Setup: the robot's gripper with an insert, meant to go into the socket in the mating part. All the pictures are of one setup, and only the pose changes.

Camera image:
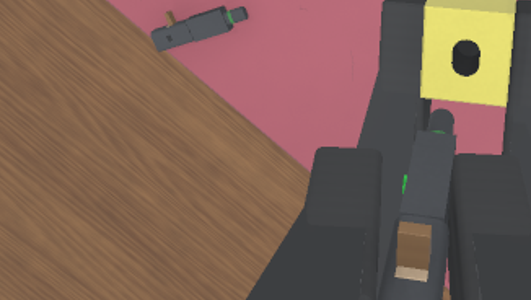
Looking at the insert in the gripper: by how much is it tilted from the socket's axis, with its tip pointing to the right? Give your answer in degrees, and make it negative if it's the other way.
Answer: -2

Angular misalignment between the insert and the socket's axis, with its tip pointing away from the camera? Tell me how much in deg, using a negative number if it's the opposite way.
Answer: -9

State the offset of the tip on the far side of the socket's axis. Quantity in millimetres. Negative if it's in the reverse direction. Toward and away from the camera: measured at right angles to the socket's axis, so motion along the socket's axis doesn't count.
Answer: +5

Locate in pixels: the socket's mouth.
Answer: (465, 58)

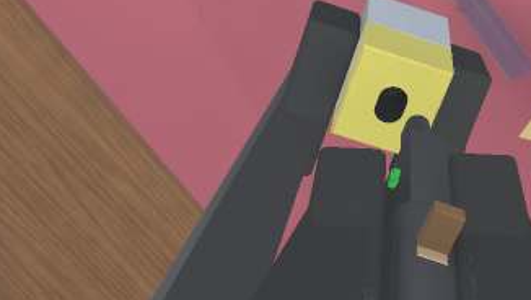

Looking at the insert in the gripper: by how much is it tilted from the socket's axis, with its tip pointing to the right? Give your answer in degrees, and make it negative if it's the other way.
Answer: 0

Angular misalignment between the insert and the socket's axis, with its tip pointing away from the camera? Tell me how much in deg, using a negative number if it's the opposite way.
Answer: 0

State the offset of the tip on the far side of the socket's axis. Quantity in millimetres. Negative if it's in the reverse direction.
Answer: +2

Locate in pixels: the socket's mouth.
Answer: (391, 105)

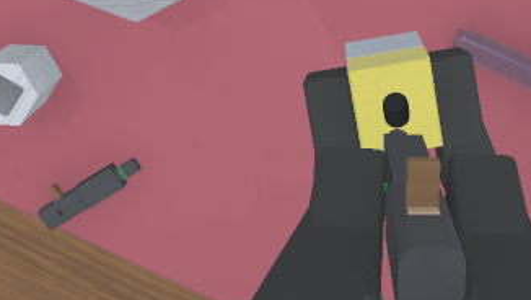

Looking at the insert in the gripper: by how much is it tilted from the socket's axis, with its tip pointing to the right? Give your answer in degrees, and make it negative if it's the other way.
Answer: 0

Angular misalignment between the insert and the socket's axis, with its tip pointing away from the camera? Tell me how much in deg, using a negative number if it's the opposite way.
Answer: +1

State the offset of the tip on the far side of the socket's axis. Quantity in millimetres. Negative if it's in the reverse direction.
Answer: -1

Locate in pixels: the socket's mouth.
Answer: (396, 110)

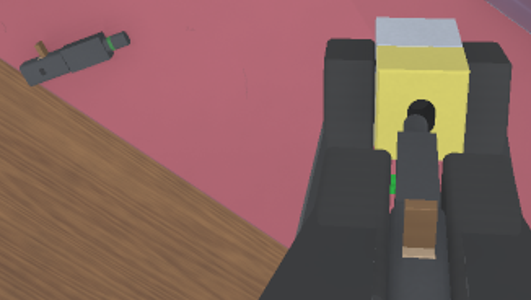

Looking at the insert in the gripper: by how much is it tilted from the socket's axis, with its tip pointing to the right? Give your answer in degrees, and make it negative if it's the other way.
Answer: +3

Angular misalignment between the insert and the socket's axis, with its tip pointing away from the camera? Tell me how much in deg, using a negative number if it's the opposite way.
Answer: 0

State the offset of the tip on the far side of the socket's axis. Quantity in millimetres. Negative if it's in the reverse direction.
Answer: -3

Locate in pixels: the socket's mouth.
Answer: (421, 117)

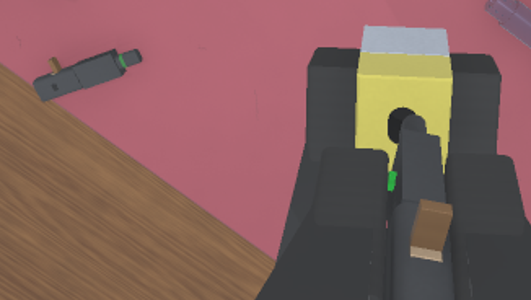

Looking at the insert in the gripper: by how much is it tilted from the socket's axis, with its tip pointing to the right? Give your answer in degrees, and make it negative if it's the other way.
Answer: 0

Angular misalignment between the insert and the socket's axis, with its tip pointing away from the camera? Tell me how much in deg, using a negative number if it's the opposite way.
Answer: -4

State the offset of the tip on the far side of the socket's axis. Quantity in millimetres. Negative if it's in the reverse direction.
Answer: -1

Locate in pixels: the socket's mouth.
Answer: (402, 126)

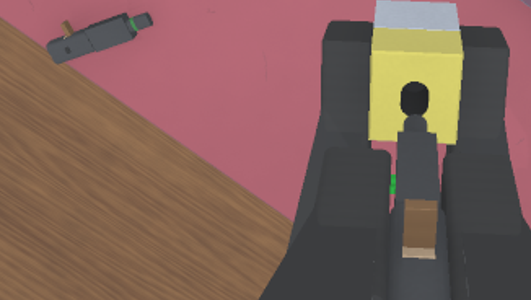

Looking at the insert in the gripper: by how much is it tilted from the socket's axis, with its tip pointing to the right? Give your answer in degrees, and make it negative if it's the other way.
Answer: 0

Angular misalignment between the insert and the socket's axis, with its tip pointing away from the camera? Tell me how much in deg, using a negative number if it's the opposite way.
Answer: 0

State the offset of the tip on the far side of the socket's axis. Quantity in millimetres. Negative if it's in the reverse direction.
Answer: 0

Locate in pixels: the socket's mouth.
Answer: (414, 99)

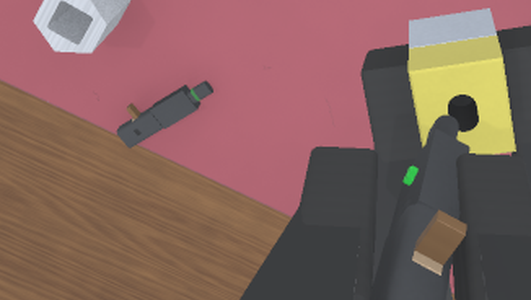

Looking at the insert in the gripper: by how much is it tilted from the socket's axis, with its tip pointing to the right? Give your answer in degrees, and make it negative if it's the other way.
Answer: +9

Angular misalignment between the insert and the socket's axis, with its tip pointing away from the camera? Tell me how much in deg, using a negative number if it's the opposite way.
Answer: -3

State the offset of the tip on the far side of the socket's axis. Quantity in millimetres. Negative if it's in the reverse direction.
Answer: 0

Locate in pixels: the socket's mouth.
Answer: (463, 113)

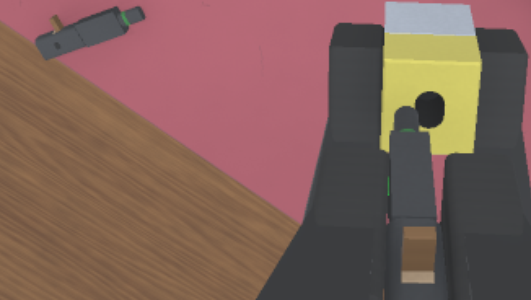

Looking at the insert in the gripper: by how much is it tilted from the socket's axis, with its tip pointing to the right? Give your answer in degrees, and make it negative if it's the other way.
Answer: -1

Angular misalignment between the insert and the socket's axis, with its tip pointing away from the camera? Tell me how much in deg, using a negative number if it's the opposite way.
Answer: -7

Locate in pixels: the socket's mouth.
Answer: (429, 110)
